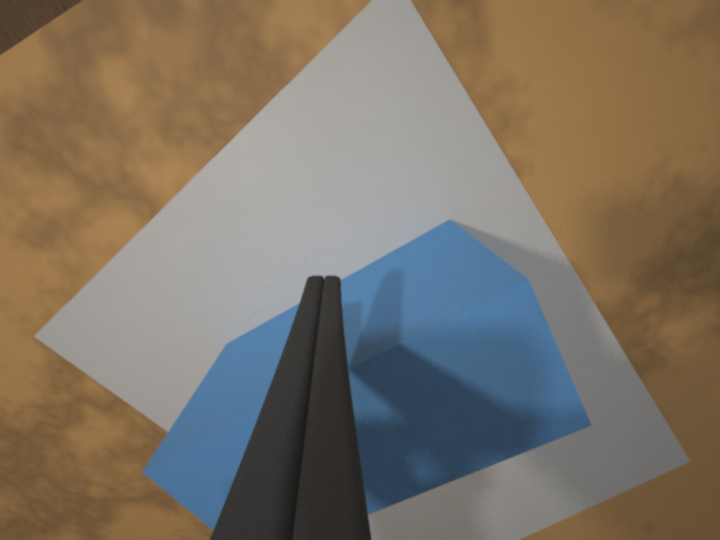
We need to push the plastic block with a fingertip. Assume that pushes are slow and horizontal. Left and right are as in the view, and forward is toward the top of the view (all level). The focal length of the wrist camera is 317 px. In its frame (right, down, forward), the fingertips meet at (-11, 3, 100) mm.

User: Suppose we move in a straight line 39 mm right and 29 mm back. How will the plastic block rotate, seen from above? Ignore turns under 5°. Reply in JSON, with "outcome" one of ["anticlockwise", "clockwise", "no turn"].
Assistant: {"outcome": "clockwise"}
